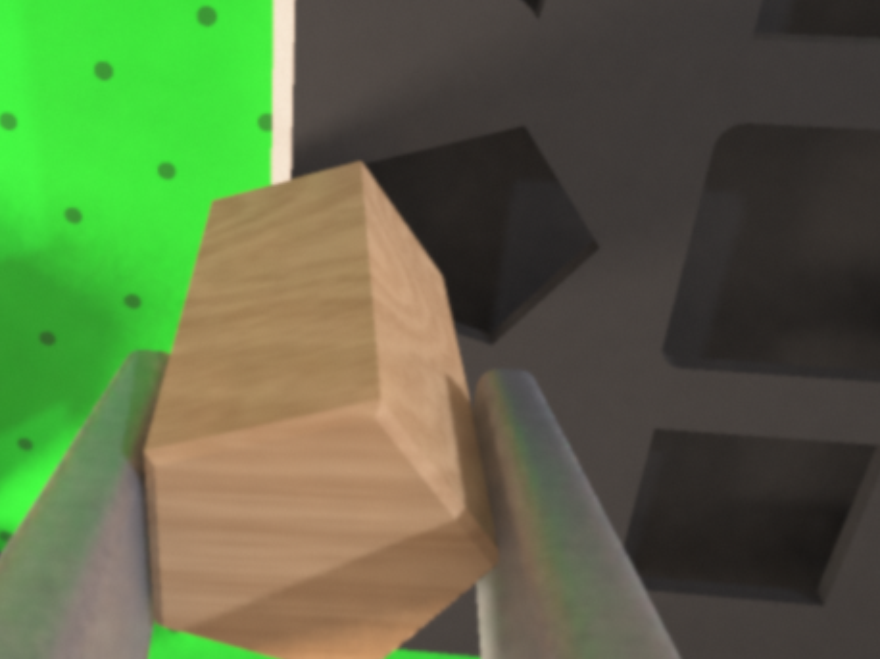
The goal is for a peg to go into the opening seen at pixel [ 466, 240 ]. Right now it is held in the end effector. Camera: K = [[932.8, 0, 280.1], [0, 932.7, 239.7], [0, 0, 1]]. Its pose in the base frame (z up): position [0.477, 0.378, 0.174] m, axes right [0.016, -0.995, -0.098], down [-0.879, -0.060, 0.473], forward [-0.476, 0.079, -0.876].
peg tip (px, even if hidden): (315, 268)
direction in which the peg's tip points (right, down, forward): [0.05, -0.45, 0.89]
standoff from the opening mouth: 0.60 cm
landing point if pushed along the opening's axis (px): (317, 250)

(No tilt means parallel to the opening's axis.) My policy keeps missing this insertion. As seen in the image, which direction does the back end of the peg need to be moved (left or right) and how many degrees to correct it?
Left, 3 degrees

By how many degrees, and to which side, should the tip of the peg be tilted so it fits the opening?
3° to the right

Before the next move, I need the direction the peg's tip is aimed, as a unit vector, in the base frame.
[-0.03, 0.05, -1.00]

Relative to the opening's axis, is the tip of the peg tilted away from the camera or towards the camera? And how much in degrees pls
2 deg away

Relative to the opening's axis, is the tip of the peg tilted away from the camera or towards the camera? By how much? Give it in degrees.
2 deg away

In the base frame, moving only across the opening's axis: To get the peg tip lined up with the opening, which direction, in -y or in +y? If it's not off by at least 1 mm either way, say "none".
-y

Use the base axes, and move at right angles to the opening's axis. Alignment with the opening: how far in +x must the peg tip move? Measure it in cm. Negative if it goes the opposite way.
0.38

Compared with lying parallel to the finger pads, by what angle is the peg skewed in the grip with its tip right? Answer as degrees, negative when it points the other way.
-1

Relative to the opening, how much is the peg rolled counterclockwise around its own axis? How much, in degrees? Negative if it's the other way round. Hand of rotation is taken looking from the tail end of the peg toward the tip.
0

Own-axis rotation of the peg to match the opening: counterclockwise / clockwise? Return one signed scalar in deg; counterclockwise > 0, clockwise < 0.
0

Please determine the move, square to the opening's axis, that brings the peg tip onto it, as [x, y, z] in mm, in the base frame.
[3.8, -24.8, 0.0]

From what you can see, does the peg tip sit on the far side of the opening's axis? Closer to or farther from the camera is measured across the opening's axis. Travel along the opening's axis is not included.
yes
